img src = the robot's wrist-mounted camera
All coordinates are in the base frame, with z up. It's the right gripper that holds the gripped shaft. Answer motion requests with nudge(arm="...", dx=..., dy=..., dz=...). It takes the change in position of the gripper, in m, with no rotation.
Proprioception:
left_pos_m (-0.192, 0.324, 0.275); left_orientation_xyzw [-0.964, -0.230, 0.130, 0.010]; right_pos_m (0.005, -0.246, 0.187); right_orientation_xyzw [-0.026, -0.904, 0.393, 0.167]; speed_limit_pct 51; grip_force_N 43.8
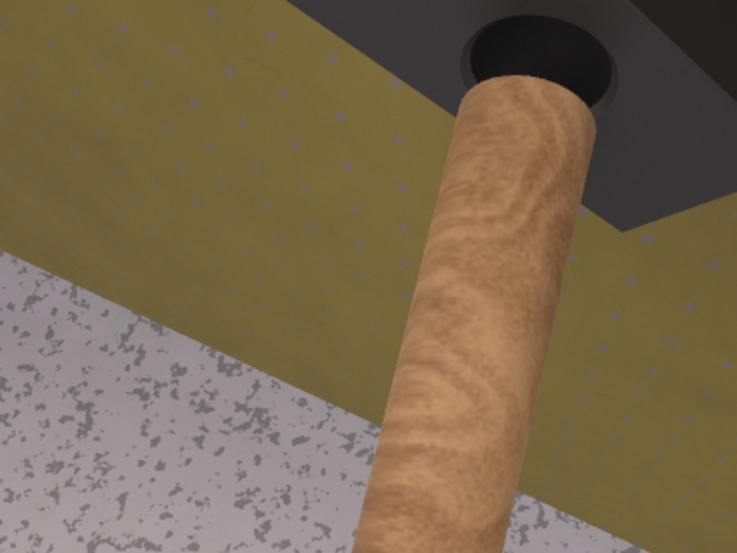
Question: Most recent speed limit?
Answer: 51%
